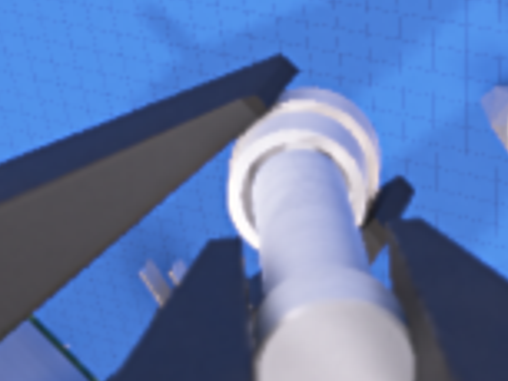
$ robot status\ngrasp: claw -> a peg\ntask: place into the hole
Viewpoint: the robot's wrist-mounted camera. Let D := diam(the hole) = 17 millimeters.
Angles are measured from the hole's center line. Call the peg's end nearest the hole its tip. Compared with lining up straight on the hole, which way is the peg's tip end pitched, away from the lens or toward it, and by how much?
Toward the lens, 4°

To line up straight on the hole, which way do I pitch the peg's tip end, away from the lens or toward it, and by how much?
Away from the lens, 4°

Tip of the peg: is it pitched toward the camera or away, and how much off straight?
Toward, 4°

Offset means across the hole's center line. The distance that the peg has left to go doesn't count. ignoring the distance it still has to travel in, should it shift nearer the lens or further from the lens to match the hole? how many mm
further from the lens, 2 mm

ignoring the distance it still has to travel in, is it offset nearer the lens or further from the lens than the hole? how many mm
nearer the lens, 2 mm

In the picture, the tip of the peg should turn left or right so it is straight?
right

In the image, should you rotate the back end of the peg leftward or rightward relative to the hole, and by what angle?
Leftward, 11°

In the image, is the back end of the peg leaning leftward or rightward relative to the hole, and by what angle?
Rightward, 11°
